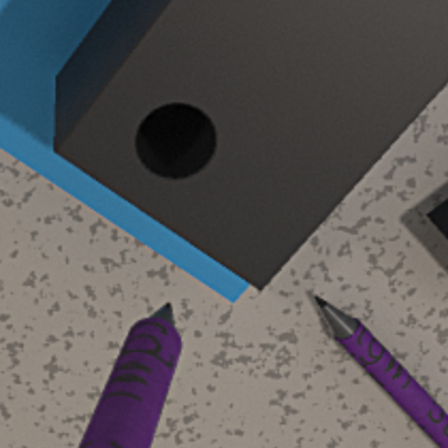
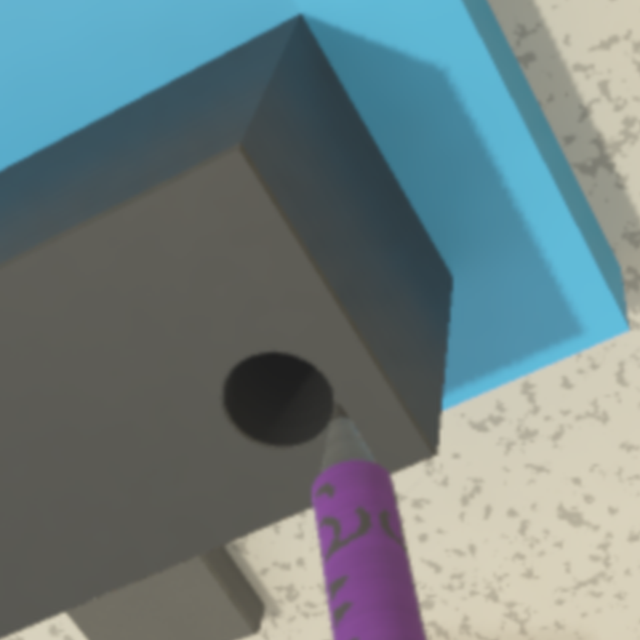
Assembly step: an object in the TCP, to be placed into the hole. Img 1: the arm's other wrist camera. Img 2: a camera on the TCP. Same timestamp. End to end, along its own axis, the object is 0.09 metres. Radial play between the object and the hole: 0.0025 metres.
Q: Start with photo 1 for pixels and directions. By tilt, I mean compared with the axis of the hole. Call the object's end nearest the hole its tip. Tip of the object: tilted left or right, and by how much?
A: Right by 14°
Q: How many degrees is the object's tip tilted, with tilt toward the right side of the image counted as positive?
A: 14°
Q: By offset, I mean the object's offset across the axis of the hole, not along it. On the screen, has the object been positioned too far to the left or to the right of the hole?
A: It has been positioned too far to the left.
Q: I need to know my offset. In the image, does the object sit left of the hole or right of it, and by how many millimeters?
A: Left of it, 6.8 mm
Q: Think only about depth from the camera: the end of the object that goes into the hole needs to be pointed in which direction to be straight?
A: Toward the camera
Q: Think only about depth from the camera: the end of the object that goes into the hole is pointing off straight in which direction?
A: Away from the camera
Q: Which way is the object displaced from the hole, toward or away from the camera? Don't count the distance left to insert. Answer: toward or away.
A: away
